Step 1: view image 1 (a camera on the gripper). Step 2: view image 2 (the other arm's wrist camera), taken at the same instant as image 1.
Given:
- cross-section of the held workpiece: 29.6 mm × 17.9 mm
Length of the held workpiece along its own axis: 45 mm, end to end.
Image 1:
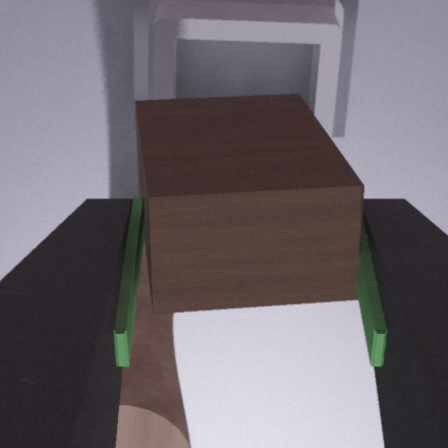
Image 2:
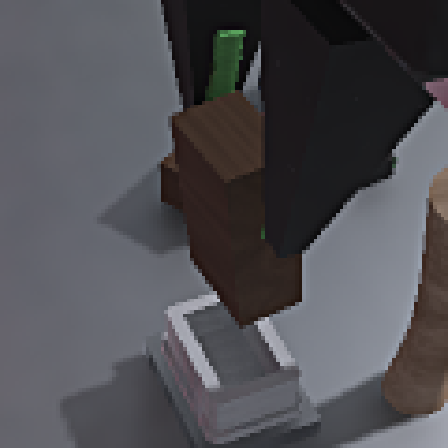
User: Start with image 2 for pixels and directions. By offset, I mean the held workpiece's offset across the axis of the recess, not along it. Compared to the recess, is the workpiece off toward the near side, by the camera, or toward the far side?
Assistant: Toward the near side, 5.2 mm.

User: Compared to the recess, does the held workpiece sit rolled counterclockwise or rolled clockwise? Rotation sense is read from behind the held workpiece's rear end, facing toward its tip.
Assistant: counterclockwise

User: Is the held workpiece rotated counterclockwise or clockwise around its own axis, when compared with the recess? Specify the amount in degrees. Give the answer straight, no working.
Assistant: counterclockwise, 2°

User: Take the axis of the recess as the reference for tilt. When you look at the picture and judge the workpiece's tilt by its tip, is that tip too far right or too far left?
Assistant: The tip is too far right.

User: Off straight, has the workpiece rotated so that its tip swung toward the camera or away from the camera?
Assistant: Toward the camera

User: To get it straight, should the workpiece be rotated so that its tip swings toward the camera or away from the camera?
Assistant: Away from the camera

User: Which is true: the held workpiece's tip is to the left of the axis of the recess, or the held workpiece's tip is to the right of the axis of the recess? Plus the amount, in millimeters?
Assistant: right, 2.5 mm

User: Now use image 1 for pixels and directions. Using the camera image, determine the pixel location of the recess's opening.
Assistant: [245, 83]

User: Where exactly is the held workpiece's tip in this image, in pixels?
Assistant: [218, 144]

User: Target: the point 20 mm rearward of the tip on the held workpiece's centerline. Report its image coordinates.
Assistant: [233, 184]

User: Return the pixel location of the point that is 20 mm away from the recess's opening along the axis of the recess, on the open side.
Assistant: [247, 119]

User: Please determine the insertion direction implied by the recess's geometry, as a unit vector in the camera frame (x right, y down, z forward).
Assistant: [0.00, -0.44, 0.90]

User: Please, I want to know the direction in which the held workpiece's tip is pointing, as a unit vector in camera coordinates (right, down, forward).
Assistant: [-0.13, -0.37, 0.92]

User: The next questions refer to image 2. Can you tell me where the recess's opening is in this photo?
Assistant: [231, 341]

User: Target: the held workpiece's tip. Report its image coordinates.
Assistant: [245, 280]

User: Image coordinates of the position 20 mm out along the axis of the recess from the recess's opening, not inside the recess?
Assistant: [234, 296]

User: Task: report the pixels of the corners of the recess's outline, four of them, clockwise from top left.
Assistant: [182, 314], [239, 296], [283, 369], [223, 390]

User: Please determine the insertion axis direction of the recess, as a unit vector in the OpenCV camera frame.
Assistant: [0.01, 0.54, 0.84]

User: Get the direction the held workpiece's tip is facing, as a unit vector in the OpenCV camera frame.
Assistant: [0.13, 0.60, 0.79]

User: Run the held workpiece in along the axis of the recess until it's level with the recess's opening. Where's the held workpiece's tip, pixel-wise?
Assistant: [239, 356]

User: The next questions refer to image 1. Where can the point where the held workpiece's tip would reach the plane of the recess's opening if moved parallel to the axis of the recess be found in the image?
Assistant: [218, 82]

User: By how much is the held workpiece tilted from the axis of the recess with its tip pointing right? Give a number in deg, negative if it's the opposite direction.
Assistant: -7

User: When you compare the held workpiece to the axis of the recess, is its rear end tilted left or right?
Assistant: right

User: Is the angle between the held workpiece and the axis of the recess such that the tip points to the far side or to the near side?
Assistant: far side

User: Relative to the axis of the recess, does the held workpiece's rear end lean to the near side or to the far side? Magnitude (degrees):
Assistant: near side, 4°
